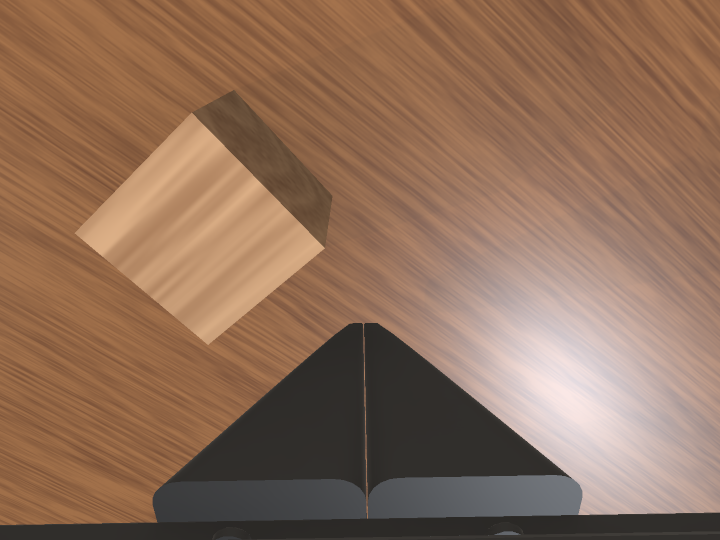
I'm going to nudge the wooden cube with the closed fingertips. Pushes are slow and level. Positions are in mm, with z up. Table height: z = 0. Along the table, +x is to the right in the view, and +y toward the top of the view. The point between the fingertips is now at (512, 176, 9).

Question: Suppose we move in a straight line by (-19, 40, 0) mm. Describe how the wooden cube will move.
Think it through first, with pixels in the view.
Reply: The push goes from (363, 337) to (270, 174).
In the view, it goes mostly up.
The center of mass is at (221, 211). Projected to the push's height, it's at (228, 202).
The push's line passes right of the center of mass.
Pushing up, right of the center of mass, turns it counterclockwise.
Answer: It slides, and turns counterclockwise by about 40° (seen from above).
